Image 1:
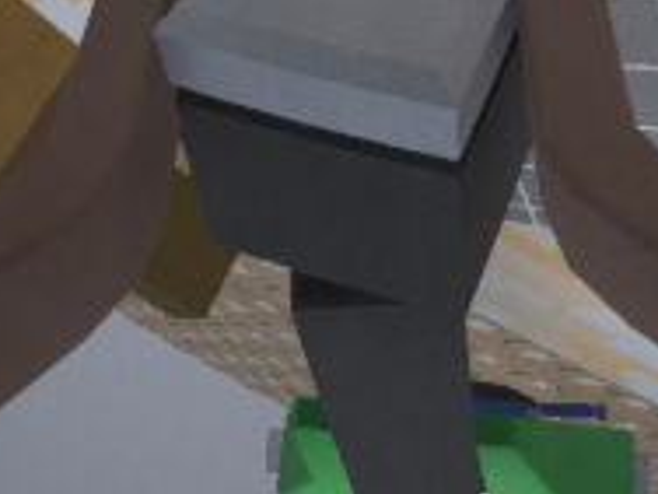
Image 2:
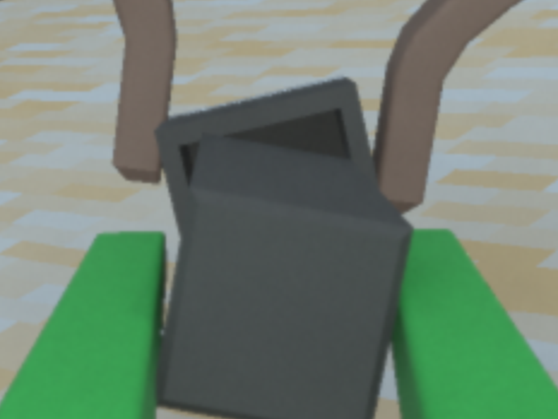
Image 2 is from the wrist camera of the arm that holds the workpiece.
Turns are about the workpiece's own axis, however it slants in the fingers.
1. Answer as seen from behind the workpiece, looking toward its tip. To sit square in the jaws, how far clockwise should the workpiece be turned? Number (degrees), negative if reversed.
-11
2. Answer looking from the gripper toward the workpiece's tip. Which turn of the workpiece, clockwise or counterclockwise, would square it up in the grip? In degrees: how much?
counterclockwise, 11 deg
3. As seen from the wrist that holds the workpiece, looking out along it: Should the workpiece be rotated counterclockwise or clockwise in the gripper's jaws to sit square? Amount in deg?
counterclockwise, 11 deg
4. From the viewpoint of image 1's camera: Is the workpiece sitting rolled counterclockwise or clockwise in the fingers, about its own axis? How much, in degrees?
counterclockwise, 11 deg
